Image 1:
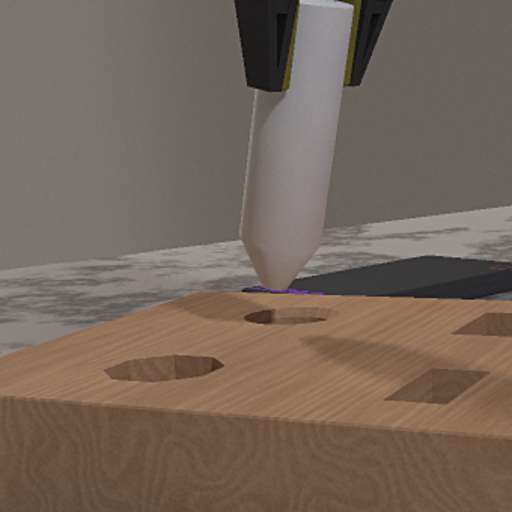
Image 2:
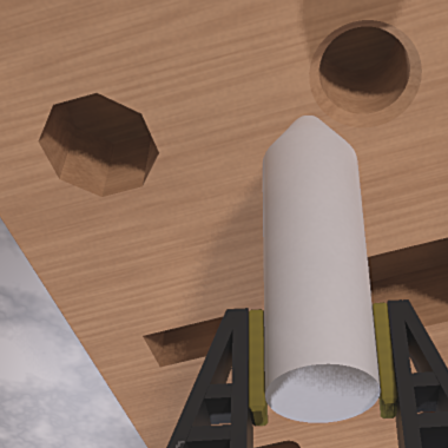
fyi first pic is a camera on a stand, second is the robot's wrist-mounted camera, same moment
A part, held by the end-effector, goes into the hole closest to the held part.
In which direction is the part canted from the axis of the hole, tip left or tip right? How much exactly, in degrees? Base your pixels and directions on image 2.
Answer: 2.2° right
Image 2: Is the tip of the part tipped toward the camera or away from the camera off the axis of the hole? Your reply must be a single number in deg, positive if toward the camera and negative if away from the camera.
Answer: 13.4
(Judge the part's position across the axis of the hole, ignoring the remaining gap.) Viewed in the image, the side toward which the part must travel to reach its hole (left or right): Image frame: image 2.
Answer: Right
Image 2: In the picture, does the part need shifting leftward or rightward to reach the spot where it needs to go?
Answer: It needs shifting rightward.
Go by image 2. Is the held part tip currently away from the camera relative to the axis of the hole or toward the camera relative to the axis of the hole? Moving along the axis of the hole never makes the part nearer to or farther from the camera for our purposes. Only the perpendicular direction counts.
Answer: away
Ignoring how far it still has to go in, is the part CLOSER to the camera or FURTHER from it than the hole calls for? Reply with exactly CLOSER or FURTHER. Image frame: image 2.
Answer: FURTHER
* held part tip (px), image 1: [274, 286]
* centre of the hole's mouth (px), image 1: [291, 315]
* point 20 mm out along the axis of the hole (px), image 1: [286, 210]
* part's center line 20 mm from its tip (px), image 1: [287, 177]
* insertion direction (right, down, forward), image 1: [0.05, 0.96, 0.27]
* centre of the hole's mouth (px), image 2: [365, 76]
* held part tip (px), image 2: [308, 126]
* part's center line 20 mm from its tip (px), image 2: [313, 220]
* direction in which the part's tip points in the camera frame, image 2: [-0.07, -0.83, 0.55]
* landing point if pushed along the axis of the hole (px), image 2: [306, 104]
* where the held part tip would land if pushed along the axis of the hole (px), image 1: [276, 326]
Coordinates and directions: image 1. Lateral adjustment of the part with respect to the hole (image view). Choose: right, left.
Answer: Right
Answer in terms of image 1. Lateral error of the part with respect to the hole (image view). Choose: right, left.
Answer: Left
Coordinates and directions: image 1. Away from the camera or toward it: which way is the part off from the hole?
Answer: toward
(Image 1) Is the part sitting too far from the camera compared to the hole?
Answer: No
